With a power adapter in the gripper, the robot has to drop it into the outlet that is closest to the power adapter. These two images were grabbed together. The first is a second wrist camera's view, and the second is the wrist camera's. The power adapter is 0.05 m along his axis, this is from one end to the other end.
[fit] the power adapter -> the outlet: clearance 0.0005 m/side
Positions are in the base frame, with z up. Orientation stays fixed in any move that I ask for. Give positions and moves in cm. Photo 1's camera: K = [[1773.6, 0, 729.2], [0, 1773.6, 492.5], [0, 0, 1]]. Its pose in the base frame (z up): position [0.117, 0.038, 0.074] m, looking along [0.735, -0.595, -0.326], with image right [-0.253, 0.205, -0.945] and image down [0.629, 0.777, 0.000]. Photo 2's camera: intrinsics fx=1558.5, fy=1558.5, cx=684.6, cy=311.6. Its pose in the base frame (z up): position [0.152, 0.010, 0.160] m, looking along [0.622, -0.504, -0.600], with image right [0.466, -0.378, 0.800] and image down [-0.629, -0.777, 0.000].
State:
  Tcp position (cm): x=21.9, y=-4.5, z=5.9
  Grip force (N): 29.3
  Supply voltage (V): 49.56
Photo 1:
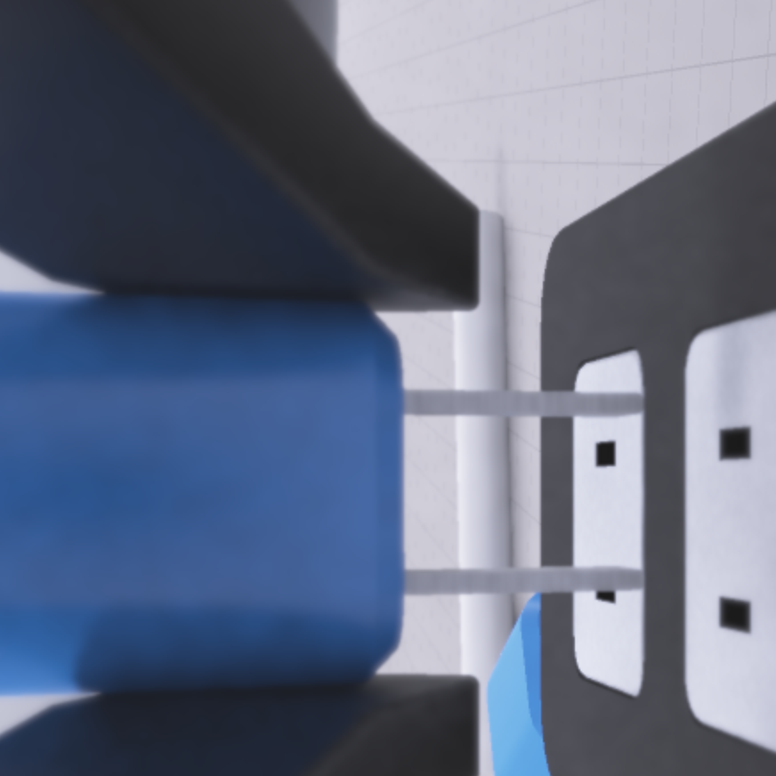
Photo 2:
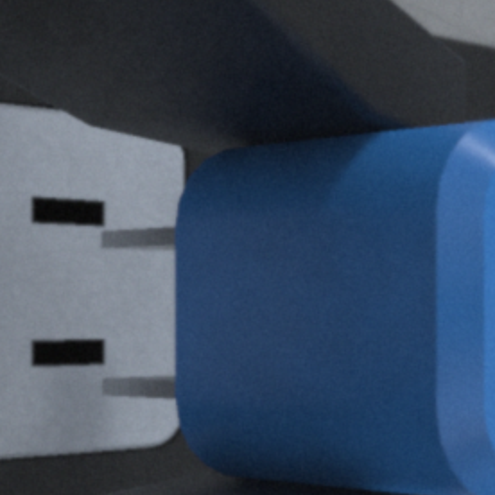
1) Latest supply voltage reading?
49.56 V
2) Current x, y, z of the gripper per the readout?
x=21.9, y=-4.5, z=5.9
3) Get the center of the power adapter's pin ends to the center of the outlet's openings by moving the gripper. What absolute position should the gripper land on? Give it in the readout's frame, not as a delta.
x=22.0, y=-4.2, z=5.2
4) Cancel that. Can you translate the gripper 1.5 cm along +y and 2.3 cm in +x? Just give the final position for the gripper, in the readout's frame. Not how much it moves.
x=24.2, y=-3.0, z=5.9
